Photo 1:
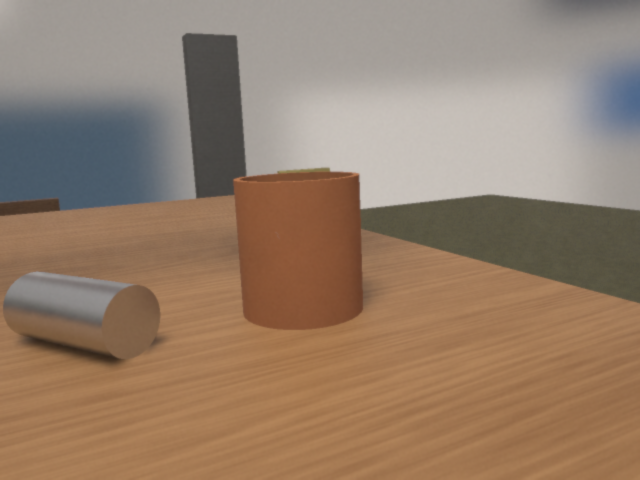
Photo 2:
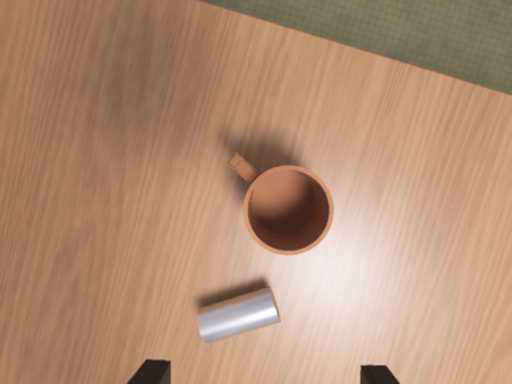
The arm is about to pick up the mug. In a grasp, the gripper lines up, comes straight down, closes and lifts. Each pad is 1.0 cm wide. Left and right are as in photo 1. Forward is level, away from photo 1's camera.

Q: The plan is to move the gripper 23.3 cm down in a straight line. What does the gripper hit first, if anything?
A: The mug
